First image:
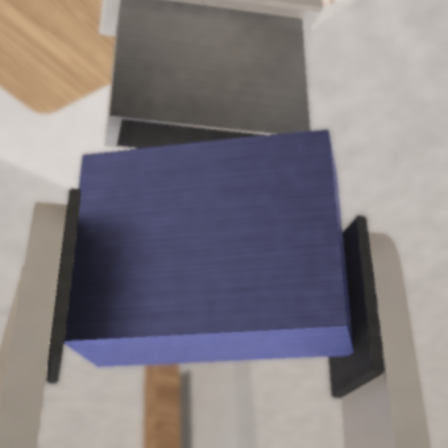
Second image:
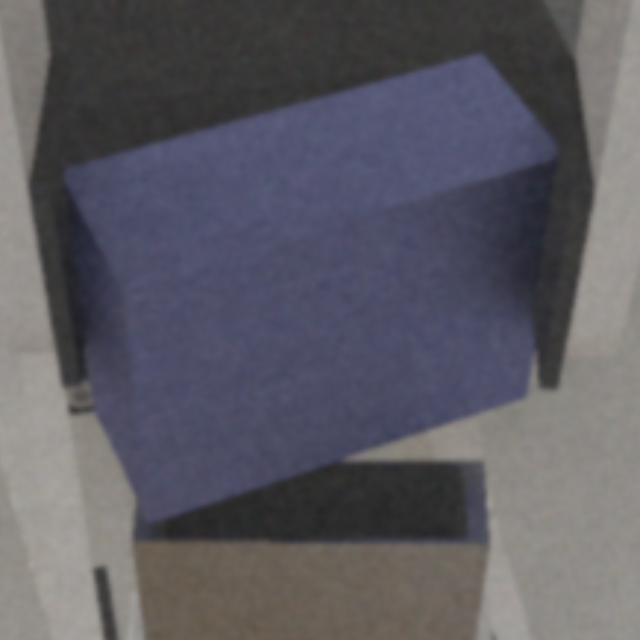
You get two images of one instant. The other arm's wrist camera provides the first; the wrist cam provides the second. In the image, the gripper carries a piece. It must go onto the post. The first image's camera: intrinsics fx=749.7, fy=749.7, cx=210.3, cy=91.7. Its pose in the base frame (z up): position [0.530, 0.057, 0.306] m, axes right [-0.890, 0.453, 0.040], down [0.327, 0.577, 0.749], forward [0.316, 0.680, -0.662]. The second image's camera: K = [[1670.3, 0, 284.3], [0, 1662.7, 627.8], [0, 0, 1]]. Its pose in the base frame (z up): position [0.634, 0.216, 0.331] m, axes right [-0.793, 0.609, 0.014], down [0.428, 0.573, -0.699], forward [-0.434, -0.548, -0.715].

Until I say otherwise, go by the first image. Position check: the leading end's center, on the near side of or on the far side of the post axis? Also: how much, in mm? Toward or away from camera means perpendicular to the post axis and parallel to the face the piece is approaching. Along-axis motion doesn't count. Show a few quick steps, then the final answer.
The first image: leading end at (212, 163), post at (206, 142)
The second image: leading end at (310, 407), post at (311, 500)
Let g be the gap along the axis, d the offset away from the first image's camera, and s the offset to the right in the first image
s ≈ 0.9 mm
In the first image it looks 2.8 mm out along the axis: 0.87 g + 0.49 d = 2.8
In the second image it looks 7.6 mm out along the axis: 0.64 g - 0.75 d + 0.15 s = 7.6
Solving: g = 6.0 mm, d = -4.9 mm
=> near side, 4.9 mm
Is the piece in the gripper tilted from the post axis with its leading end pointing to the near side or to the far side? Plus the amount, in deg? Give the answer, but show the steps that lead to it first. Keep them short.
If it were straight, the piece would be seen about 62° from end-on
It's seen about 62° from end-on
Its back end leans 62 - 62 = 0°
=> 0 deg
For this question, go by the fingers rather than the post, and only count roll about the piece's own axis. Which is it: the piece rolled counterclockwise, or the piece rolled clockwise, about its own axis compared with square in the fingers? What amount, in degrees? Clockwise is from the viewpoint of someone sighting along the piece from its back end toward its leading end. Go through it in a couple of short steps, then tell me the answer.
Across its leading end, its midline runs from (98, 174) to (333, 151)
Square in the fingers, that would run from (91, 150) to (327, 174)
So it's rolled about 24° counterclockwise
=> counterclockwise, 24 deg
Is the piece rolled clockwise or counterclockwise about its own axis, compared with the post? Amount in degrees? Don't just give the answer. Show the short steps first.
Across its leading end, its midline runs from (98, 174) to (333, 151)
Matched to the post, that would run from (91, 150) to (327, 174)
So it's rolled about 24° counterclockwise
=> counterclockwise, 24 deg
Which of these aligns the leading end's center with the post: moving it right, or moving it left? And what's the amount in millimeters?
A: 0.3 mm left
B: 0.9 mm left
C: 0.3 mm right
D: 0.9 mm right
B
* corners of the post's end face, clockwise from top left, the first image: (109, 115), (311, 137), (293, 166), (104, 146)
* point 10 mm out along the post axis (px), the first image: (205, 205)
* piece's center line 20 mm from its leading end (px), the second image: (312, 216)
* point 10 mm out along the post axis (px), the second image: (311, 418)
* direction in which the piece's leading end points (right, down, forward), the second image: [0.01, 0.58, 0.81]
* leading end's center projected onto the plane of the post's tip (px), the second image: (310, 456)
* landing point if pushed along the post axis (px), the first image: (212, 125)
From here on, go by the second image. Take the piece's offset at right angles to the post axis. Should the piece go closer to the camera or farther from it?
Closer
